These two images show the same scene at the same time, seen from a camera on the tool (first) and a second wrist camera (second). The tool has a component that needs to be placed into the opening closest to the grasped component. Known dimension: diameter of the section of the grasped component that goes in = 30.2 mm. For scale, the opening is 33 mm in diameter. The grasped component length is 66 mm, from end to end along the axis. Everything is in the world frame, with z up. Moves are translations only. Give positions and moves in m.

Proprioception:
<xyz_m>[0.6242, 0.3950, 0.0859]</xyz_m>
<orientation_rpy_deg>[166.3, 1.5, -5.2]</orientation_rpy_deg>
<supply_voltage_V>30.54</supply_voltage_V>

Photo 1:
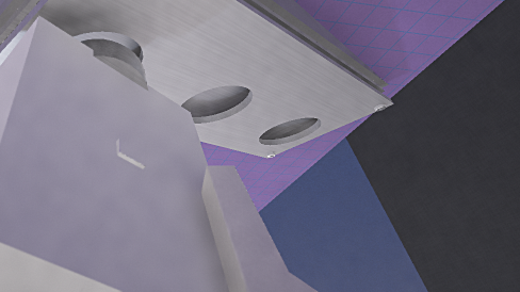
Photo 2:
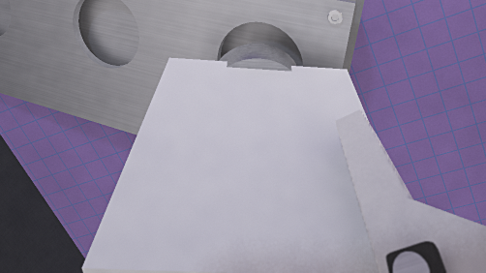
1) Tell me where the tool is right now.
[0.6242, 0.3950, 0.0859]
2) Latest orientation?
[166.3, 1.5, -5.2]
